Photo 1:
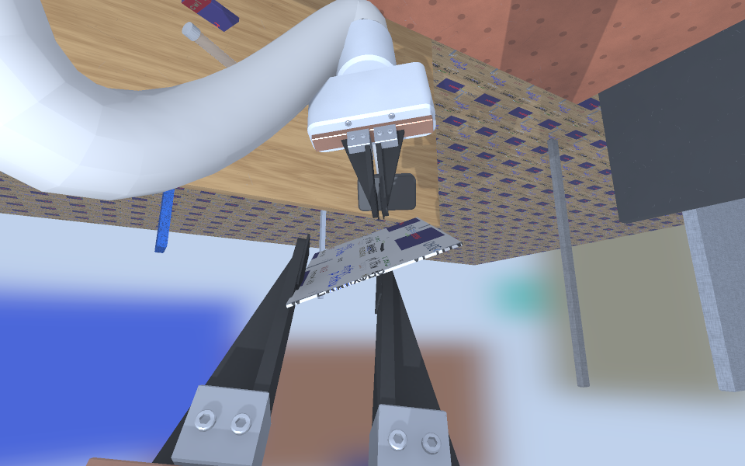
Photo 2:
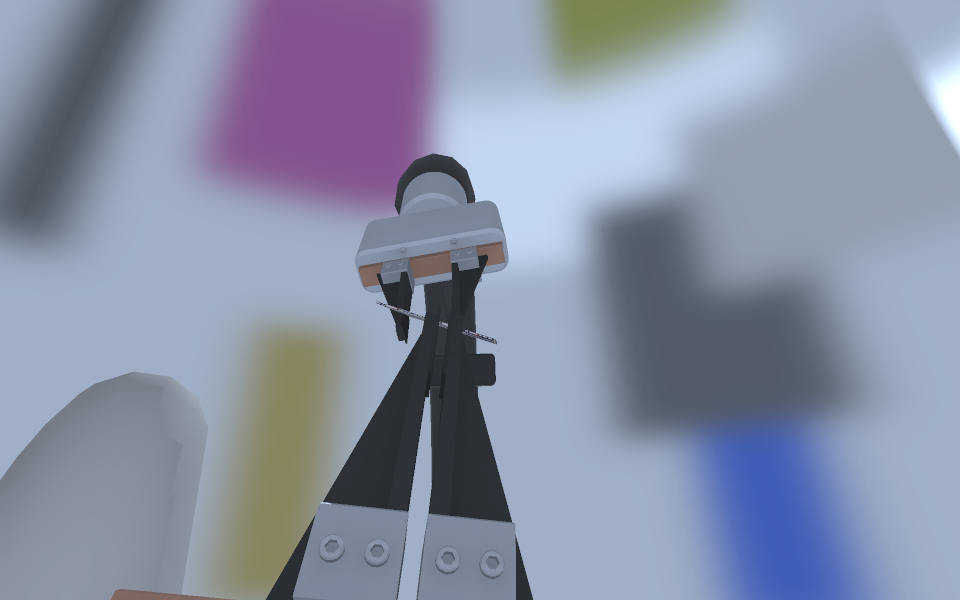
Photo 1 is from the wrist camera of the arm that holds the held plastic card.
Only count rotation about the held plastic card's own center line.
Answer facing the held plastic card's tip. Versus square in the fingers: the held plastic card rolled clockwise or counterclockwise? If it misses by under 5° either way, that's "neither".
clockwise
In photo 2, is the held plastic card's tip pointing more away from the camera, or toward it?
toward
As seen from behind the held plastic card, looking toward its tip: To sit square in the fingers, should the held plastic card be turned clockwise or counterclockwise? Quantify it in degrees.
clockwise, 27.3°
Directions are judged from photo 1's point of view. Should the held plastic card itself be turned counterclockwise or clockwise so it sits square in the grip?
clockwise
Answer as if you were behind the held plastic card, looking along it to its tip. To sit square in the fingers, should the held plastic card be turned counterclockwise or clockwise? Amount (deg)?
clockwise, 27.3°
